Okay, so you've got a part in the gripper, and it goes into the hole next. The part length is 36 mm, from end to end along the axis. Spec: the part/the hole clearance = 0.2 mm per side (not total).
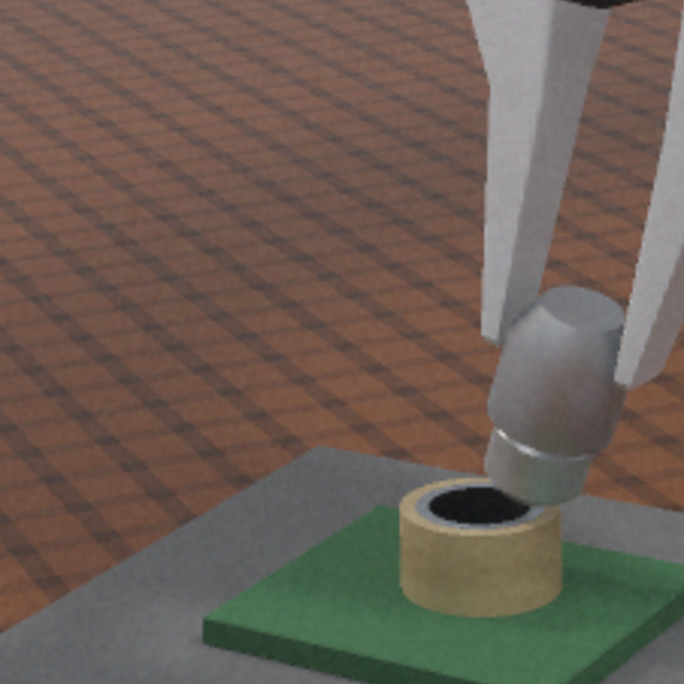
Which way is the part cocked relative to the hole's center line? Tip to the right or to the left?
Left

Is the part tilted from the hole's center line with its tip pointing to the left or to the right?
Left

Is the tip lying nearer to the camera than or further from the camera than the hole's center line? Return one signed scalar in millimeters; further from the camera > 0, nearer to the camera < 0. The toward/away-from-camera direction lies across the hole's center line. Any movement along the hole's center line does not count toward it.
0

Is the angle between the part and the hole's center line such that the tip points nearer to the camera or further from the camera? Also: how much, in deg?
Further, 12°
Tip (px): (529, 486)
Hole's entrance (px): (479, 505)
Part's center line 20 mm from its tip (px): (558, 390)
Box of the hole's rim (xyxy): [428, 487, 531, 524]
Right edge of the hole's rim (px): (531, 505)
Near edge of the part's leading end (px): (528, 505)
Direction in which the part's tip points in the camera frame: [-0.13, 0.84, 0.53]
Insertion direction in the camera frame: [0.08, 0.95, 0.31]
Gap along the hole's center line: 4 mm
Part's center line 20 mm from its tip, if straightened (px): (528, 377)
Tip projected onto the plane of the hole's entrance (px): (530, 506)
